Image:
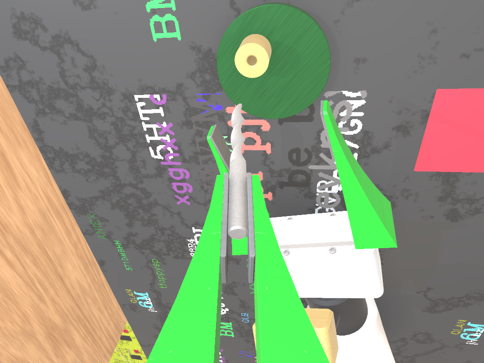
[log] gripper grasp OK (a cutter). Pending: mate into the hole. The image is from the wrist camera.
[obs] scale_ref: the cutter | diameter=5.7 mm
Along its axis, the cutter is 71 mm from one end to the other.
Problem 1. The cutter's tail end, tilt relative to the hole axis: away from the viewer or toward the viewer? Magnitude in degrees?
0°

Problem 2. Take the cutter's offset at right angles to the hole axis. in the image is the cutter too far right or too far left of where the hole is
too far right

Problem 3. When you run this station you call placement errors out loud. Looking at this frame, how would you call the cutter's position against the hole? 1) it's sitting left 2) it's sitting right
2

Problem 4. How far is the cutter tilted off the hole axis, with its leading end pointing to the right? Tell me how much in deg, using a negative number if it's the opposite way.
-10
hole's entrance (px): [251, 60]
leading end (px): [237, 108]
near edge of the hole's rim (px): [253, 56]
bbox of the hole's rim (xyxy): [246, 55, 256, 66]
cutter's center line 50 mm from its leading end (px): [237, 184]
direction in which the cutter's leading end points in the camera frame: [0.00, -0.66, 0.75]
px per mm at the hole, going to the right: 1.7
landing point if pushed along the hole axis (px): [254, 61]
